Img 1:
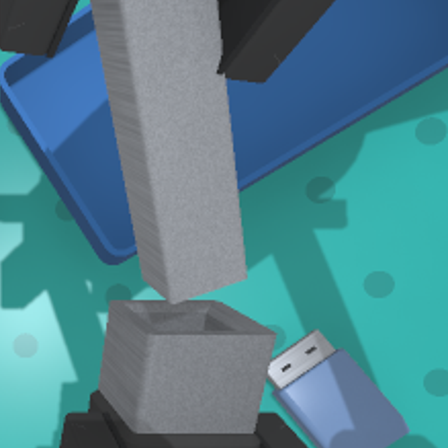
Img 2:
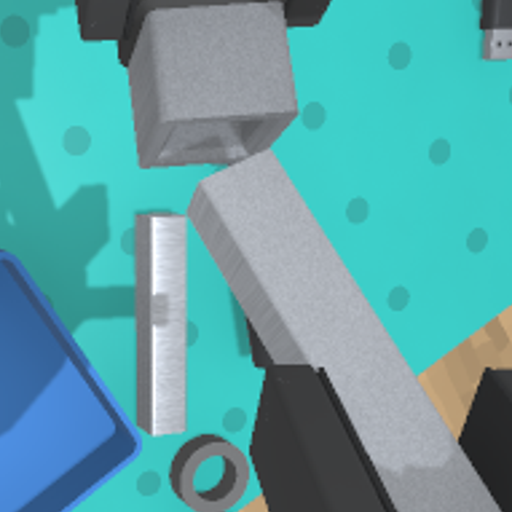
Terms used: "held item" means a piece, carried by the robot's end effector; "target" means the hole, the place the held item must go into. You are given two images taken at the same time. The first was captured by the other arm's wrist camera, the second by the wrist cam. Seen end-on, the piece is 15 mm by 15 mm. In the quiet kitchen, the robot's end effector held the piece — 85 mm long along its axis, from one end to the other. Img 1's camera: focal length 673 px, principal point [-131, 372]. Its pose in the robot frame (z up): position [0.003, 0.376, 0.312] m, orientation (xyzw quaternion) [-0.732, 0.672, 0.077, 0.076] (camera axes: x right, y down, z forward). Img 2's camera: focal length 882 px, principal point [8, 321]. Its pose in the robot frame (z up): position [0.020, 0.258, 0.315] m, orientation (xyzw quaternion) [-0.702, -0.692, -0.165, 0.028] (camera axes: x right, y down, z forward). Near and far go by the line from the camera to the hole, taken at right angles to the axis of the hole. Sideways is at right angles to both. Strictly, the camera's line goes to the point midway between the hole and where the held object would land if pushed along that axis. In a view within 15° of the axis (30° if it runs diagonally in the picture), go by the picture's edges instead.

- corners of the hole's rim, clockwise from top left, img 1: [133, 305], [207, 305], [246, 328], [163, 328]
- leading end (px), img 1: [192, 277]
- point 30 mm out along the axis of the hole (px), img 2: [234, 296]
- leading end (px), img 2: [226, 181]
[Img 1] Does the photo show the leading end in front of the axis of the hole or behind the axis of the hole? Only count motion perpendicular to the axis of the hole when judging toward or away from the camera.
in front
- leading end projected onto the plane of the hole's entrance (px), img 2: [221, 138]
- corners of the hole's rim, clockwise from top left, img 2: [180, 128], [270, 121], [243, 154], [162, 160]
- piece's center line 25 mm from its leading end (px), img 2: [296, 296]
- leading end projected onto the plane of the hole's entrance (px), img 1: [185, 318]
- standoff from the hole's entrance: 8.5 mm
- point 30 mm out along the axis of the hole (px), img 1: [214, 166]
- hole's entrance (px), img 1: [187, 316]
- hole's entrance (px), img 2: [213, 141]
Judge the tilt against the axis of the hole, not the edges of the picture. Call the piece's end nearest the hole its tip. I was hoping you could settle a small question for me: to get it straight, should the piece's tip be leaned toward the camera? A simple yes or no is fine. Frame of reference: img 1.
Yes
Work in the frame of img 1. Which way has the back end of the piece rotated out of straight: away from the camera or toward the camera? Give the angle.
Toward the camera, 16°
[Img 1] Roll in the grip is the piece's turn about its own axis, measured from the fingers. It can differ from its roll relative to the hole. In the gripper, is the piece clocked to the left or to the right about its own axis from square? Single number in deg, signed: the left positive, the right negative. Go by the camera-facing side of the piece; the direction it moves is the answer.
-2
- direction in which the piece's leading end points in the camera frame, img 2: [-0.44, -0.86, 0.26]
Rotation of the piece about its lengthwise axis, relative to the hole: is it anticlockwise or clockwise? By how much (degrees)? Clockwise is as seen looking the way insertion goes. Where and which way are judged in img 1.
anticlockwise, 1 degree
